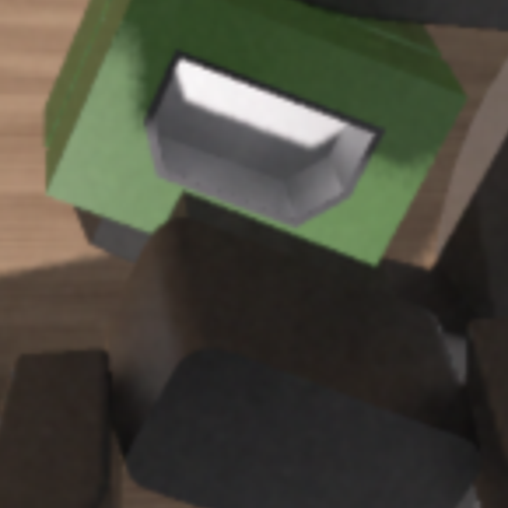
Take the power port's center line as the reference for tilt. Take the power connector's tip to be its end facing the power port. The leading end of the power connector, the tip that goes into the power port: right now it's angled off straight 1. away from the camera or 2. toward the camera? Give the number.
2
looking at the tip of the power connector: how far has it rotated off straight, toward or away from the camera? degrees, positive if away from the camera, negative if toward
-2°
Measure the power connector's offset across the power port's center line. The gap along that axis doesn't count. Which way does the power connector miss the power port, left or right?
left
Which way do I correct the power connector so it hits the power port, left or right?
right
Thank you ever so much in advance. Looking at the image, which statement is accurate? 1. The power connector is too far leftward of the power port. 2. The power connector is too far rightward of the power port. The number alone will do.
1
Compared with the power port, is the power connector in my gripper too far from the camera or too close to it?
It's too far from the camera.
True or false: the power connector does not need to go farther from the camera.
True
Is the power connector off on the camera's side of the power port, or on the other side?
the other side
